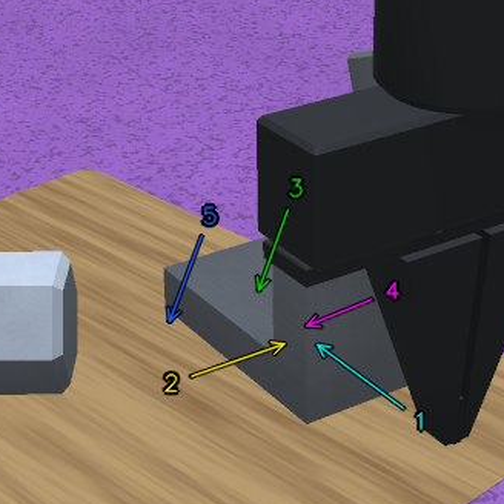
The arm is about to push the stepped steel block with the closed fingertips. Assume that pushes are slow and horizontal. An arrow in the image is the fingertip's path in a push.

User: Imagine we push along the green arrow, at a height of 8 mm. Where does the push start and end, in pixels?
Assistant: From (288, 209) to (258, 289)

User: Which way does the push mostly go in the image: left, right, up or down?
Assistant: down

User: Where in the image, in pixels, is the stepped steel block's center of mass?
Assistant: (304, 315)

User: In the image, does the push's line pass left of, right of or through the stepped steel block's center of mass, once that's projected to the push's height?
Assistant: Left of it

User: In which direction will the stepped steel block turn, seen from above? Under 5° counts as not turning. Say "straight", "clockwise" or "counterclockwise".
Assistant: counterclockwise
